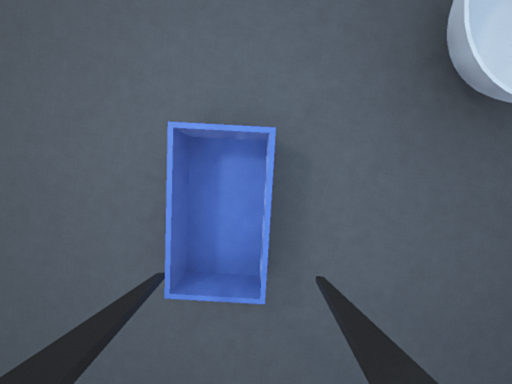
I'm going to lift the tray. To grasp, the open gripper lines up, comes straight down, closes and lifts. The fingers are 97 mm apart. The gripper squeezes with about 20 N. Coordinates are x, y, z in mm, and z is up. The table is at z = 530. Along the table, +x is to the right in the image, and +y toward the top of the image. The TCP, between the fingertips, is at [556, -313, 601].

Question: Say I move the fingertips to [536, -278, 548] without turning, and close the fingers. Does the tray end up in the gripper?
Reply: Yes.
